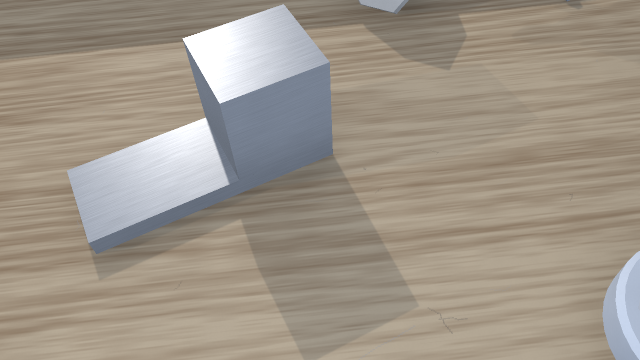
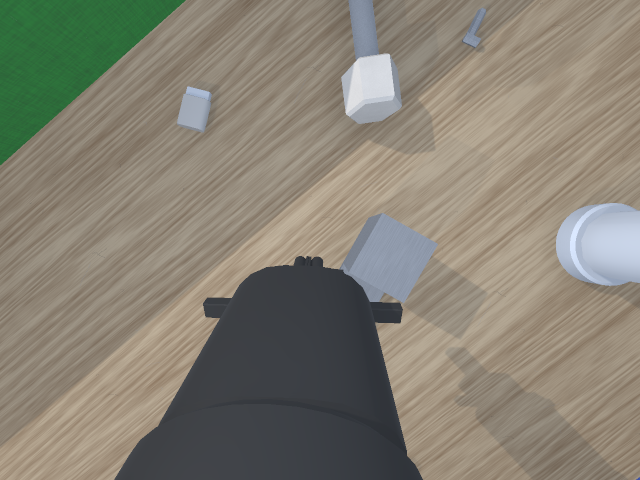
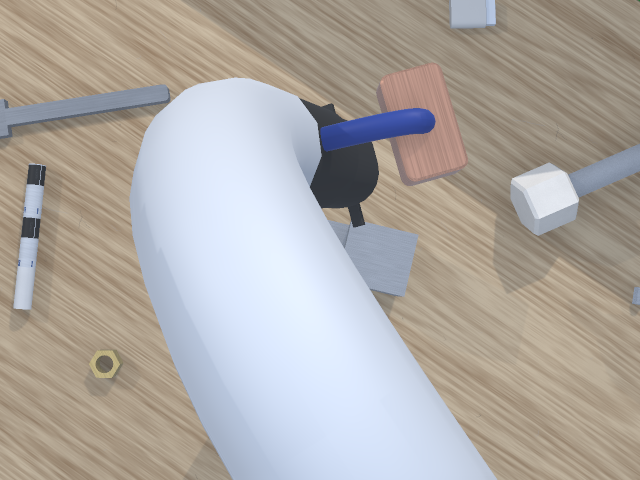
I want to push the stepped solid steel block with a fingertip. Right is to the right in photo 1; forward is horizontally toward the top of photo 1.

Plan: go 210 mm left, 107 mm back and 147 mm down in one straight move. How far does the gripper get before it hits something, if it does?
About 251 mm
